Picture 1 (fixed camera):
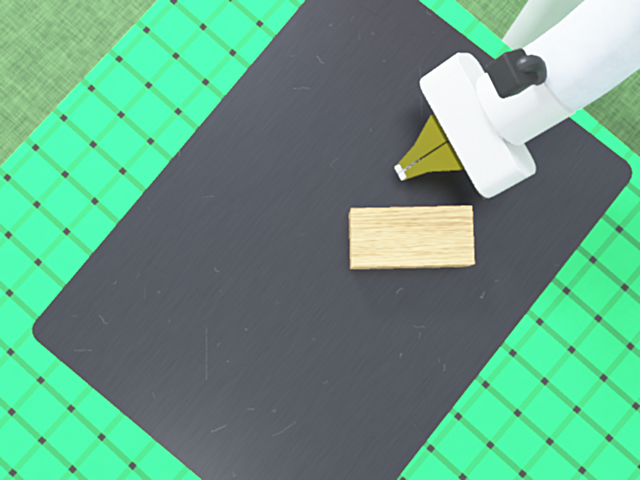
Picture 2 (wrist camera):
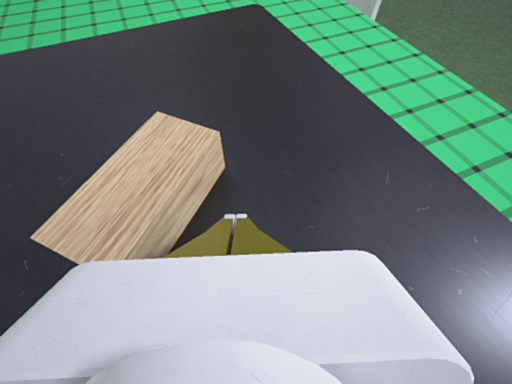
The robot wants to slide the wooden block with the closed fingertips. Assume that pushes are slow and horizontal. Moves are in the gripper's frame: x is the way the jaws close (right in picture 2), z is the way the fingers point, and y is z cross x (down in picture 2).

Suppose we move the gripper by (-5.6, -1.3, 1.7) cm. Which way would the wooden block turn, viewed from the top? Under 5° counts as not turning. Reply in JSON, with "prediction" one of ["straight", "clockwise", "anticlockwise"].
{"prediction": "straight"}
